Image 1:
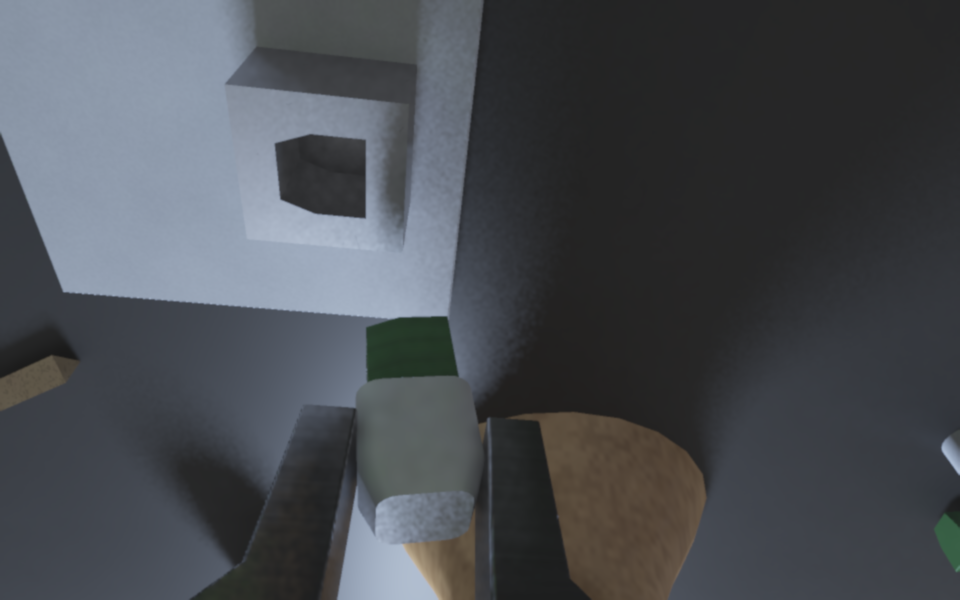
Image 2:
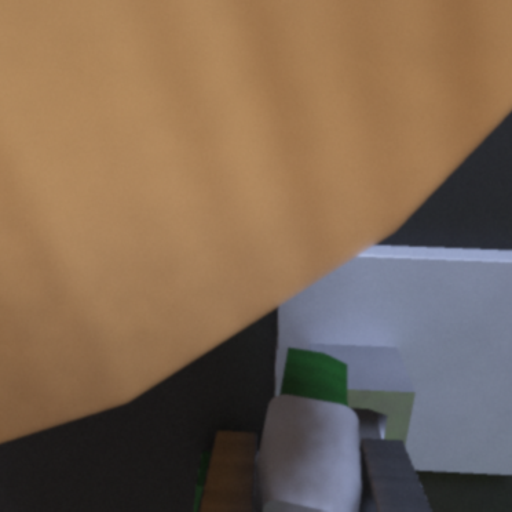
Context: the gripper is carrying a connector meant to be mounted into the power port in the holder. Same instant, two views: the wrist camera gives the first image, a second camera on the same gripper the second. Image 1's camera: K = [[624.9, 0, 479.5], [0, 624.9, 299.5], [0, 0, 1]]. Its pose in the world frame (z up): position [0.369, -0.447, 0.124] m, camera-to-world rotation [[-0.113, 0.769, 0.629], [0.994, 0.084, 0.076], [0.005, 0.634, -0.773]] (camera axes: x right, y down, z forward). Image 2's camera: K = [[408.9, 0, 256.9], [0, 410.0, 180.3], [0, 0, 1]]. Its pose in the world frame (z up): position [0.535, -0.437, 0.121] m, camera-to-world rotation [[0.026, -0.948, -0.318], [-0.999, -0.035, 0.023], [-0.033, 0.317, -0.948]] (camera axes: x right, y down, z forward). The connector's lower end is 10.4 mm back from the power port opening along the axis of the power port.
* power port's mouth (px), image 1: (321, 176)
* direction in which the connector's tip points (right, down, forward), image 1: [-0.16, -0.65, 0.75]
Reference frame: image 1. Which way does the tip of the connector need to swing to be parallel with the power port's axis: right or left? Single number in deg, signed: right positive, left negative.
9
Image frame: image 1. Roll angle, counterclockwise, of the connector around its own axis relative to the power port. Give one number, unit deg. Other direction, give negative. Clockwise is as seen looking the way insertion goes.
0
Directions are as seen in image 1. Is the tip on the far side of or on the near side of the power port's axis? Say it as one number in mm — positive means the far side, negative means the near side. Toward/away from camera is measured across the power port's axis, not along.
25.6
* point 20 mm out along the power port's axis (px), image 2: (376, 497)
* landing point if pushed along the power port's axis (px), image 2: (311, 347)
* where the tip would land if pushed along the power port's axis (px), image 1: (409, 310)
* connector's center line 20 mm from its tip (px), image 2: (309, 445)
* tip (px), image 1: (405, 345)
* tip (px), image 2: (315, 375)
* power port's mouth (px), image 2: (360, 428)
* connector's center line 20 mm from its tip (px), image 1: (414, 428)
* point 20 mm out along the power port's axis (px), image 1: (296, 240)
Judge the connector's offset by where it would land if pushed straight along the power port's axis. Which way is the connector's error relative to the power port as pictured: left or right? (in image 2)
Left
